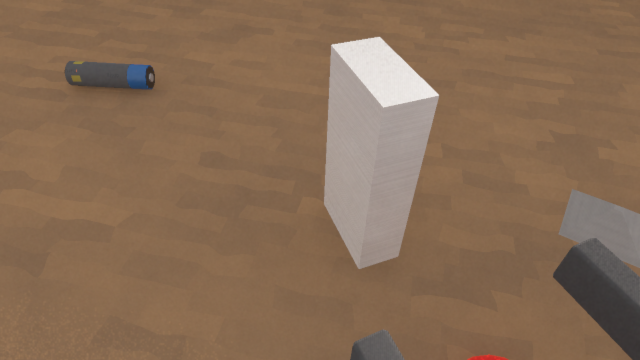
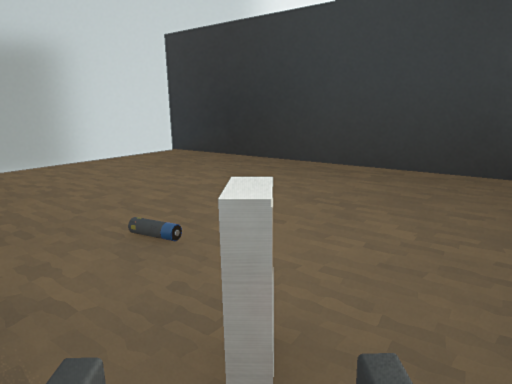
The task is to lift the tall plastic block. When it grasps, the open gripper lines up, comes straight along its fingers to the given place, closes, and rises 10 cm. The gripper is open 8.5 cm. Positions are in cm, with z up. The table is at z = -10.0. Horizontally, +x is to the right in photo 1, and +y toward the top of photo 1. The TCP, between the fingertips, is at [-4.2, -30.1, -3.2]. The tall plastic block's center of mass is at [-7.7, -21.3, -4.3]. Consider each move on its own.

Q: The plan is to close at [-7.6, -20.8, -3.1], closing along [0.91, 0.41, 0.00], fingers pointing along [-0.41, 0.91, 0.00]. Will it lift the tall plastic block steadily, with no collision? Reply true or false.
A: true

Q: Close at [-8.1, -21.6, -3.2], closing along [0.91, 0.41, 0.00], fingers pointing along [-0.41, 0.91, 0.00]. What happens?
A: It's held firmly, and lifts cleanly.

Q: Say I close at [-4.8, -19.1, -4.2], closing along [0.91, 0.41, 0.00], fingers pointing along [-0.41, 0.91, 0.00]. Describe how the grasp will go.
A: A finger hits the tall plastic block on the way in.

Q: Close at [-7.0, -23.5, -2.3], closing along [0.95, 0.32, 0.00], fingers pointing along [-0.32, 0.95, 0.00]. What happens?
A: It's held firmly, and lifts cleanly.

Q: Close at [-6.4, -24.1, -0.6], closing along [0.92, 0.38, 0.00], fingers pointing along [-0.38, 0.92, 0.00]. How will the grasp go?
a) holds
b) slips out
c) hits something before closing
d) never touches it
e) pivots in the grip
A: d

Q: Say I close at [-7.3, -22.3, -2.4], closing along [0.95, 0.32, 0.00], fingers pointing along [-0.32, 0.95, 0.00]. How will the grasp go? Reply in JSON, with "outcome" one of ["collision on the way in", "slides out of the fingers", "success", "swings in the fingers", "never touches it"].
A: {"outcome": "success"}

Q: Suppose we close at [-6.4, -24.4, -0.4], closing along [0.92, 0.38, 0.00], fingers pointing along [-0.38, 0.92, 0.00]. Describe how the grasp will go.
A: The fingers miss it, and close on air.
